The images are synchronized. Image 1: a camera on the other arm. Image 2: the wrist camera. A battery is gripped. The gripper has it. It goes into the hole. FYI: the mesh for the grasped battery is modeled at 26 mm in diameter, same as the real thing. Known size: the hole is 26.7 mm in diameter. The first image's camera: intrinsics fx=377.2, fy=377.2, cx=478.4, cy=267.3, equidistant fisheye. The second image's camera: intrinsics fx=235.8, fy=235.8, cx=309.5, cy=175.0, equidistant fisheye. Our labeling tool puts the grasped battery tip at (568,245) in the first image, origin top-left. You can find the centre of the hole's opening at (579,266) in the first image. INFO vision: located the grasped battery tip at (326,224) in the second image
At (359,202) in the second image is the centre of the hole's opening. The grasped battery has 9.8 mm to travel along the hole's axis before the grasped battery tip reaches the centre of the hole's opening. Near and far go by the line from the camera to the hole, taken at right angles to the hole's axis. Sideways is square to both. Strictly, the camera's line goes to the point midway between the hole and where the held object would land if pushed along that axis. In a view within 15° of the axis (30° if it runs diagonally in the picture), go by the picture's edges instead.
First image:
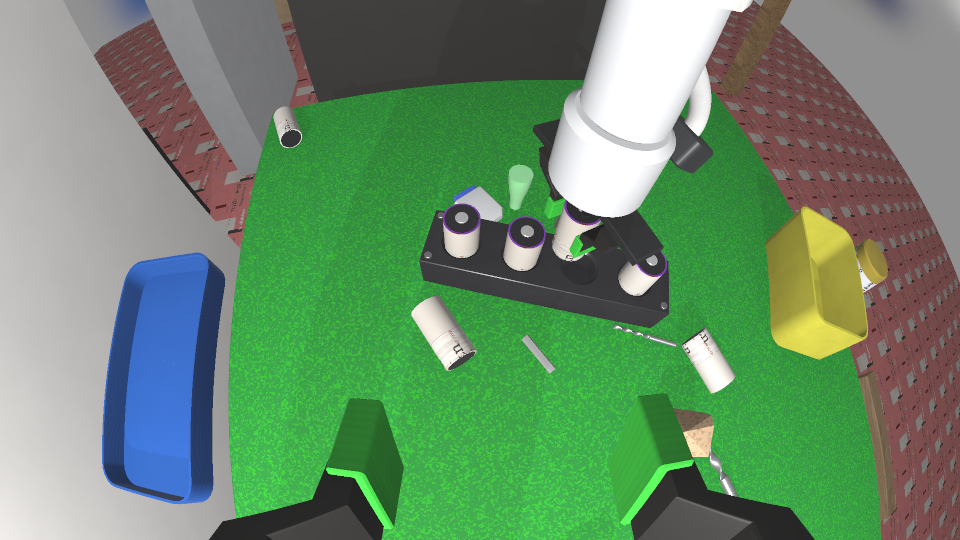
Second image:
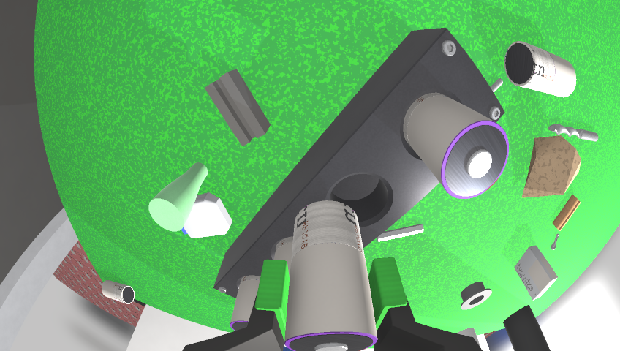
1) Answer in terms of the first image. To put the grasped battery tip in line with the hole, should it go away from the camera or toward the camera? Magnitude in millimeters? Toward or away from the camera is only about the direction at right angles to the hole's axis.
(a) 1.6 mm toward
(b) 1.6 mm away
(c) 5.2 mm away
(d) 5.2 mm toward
d
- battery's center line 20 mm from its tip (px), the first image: (574,232)
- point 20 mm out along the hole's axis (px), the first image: (587,253)
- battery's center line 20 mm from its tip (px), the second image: (328,264)
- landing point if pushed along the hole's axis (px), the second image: (325,209)
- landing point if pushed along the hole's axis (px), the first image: (565,252)
